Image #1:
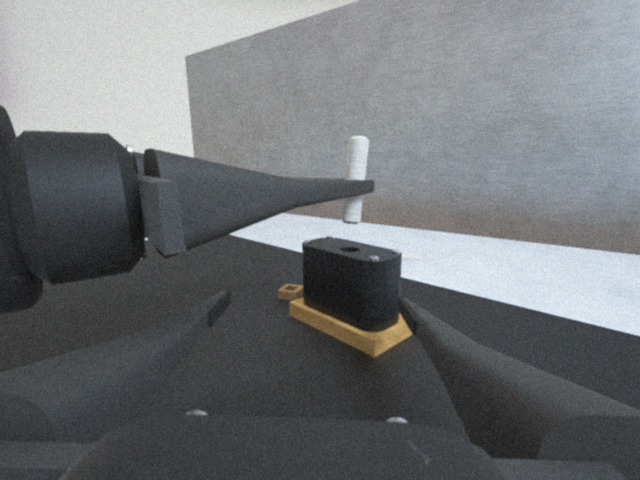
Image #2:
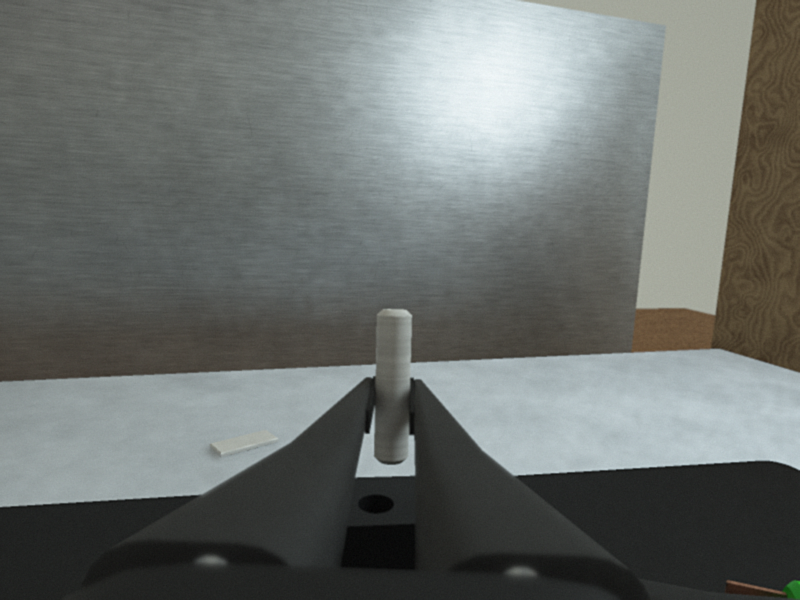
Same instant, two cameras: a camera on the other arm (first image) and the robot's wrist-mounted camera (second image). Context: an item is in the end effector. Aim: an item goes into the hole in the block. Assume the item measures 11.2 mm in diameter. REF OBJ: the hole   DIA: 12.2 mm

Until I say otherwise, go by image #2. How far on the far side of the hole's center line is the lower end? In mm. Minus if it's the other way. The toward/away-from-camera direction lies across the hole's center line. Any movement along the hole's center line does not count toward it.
-4
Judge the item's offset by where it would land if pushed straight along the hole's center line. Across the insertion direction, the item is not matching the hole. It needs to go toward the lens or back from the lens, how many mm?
Back from the lens, 4 mm.
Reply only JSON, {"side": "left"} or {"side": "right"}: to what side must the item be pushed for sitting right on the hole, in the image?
{"side": "left"}
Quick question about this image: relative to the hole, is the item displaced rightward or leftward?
It's displaced rightward.
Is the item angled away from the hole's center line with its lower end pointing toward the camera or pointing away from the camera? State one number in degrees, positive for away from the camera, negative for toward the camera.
-8
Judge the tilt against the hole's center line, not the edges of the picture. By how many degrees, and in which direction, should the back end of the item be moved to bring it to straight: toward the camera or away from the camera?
8°, toward the camera
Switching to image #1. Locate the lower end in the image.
(350, 223)
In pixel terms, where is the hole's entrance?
(349, 249)
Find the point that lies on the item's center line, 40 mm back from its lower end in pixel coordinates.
(357, 153)
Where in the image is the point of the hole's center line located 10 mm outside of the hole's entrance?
(349, 233)
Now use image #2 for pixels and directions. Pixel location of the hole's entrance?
(376, 503)
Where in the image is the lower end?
(390, 461)
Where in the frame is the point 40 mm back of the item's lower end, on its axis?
(393, 337)
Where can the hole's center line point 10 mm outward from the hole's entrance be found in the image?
(376, 475)
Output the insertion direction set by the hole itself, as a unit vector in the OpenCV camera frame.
[-0.04, 0.99, 0.16]
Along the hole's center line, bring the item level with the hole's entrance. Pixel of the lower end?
(389, 510)
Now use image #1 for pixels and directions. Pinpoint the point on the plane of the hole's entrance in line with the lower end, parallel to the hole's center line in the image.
(349, 251)
